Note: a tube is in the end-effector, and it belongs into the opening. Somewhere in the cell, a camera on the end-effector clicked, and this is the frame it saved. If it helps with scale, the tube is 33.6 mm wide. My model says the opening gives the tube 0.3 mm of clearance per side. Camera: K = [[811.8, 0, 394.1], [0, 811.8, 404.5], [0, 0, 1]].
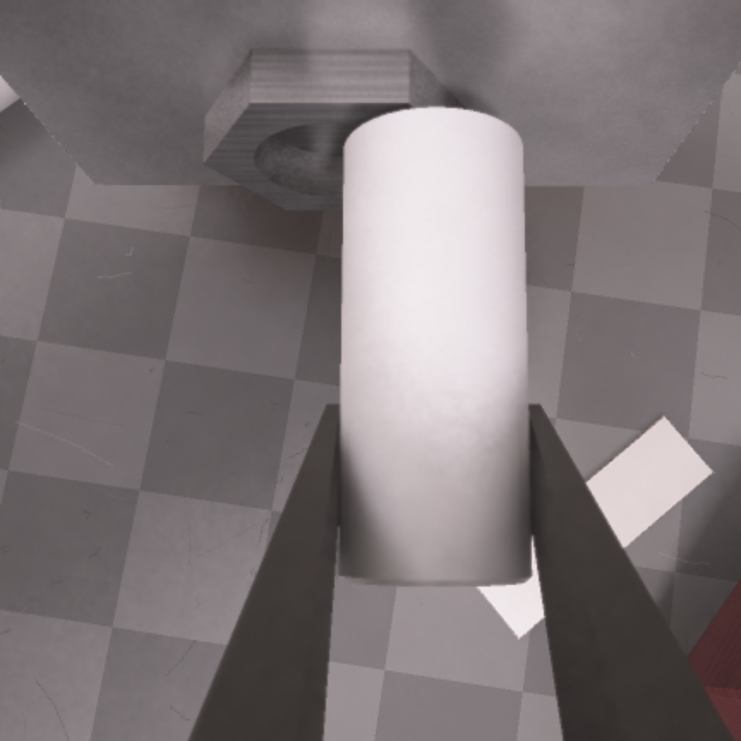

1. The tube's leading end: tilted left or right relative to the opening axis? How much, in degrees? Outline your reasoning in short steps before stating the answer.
Leading end at (432, 153)
50 mm back along its center line: (433, 415)
If it were straight, that would be at (433, 415)
The difference has a component of 0.0 px left
At about 5.57 px/mm, that's 0.0 / 5.57 = 0.0 mm
Its back end leans asin(0.0 / 50) = 0° that way
Answer: 0°
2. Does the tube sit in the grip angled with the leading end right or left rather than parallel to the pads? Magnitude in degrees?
0°
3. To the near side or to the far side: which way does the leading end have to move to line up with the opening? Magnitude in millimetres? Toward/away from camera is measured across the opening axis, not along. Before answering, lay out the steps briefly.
Leading end at (432, 153), opening at (339, 164)
Gap along the axis ≈ 2.9 mm
Pushed straight in, it lands at (432, 138)
Its miss has a component of 26.5 px to the near side
Scale that way ≈ 2.35 px/mm
Offset = 26.5 / 2.35 = 11.3 mm
Answer: 11.3 mm to the far side
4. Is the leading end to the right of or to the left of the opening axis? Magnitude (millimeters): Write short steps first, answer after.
Leading end at (432, 153), opening at (339, 164)
Gap along the axis ≈ 2.9 mm
Pushed straight in, it lands at (432, 138)
Its miss has a component of 93.4 px right
Scale that way ≈ 5.1 px/mm
Offset = 93.4 / 5.1 = 18.3 mm
Answer: 18.3 mm right
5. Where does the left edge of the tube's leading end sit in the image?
(344, 152)
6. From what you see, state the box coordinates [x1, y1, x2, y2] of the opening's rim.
[254, 123, 422, 198]
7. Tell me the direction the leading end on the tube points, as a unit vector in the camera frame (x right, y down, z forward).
[0.00, -0.99, 0.15]
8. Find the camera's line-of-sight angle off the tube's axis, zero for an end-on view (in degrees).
64
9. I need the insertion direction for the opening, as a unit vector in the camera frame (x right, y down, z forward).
[0.00, -0.99, 0.15]
